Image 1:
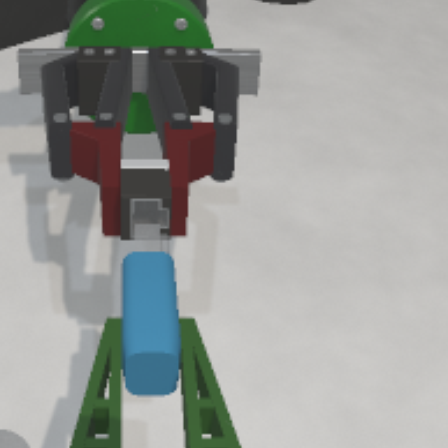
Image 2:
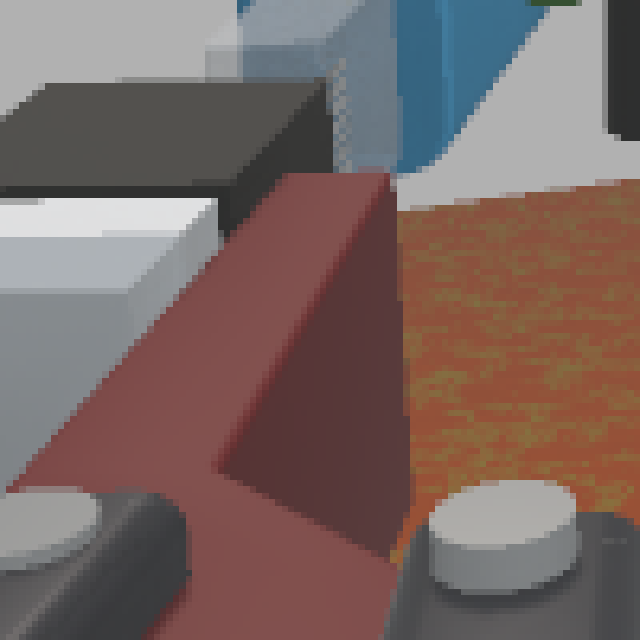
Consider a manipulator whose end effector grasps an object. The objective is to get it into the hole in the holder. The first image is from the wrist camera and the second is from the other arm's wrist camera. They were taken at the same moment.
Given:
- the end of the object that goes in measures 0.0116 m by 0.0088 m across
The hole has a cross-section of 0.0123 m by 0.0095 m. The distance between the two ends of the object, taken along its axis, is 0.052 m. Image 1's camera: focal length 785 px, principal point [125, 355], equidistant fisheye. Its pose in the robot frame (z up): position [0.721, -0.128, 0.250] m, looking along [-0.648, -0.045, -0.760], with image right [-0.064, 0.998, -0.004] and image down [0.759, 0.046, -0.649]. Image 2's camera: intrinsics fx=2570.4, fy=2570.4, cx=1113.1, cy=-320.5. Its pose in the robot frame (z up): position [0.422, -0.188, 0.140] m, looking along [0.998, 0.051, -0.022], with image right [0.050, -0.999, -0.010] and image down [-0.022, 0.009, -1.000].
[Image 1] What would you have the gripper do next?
It's lined up and straight, so push it straight in.
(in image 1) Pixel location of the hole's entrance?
[145, 219]
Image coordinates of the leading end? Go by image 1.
[146, 241]
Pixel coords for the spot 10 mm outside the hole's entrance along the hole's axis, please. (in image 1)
[146, 238]
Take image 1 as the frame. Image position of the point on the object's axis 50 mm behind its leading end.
[151, 367]
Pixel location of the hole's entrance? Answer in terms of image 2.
[200, 217]
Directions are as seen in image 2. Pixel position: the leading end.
[268, 145]
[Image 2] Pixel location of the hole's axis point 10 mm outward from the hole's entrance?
[261, 153]
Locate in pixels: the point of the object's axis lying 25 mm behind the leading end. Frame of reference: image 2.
[386, 20]
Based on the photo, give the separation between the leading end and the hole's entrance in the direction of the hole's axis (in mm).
11.2 mm
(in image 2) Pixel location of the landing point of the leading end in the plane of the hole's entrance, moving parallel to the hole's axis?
[200, 217]
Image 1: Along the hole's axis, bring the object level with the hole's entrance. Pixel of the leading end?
[145, 219]
